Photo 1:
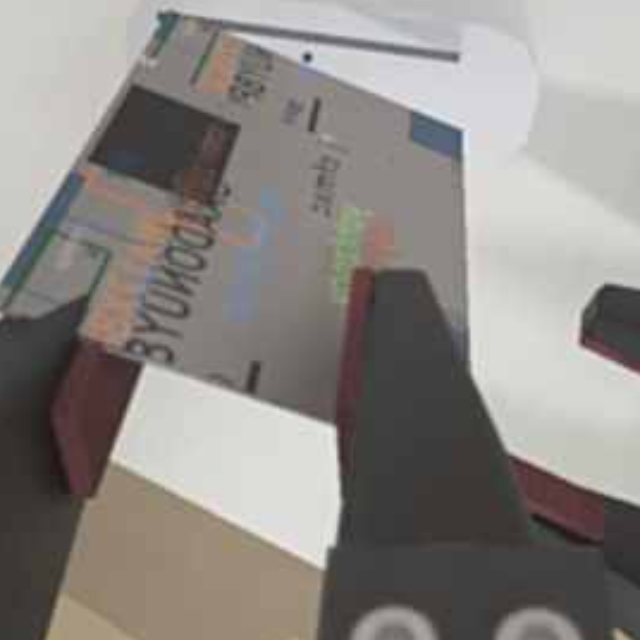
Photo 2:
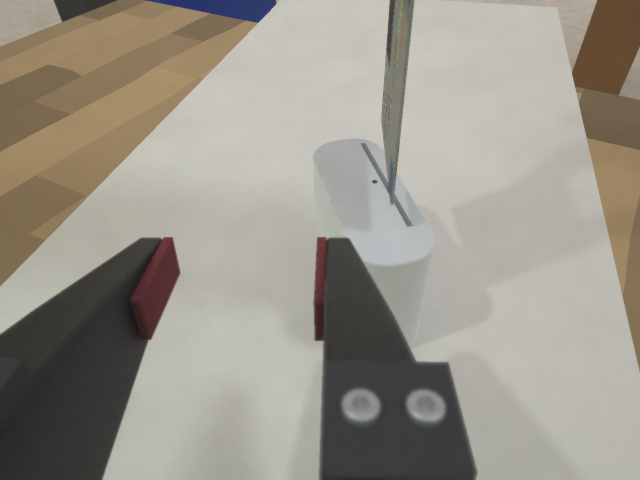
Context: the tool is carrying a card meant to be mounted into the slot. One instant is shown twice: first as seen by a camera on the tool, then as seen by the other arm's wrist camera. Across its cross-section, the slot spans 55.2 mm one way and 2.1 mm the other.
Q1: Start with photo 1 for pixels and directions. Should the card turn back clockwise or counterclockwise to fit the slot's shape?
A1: counterclockwise

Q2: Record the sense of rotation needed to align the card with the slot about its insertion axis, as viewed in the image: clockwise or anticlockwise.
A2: anticlockwise

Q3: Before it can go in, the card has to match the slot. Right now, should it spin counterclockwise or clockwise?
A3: counterclockwise

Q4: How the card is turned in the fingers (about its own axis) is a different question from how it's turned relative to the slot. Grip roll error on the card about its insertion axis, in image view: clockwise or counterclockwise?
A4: clockwise

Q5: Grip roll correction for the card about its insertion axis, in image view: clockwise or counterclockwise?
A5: counterclockwise

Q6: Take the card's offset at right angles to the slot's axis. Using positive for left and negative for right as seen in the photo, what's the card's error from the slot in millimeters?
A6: -3.3 mm
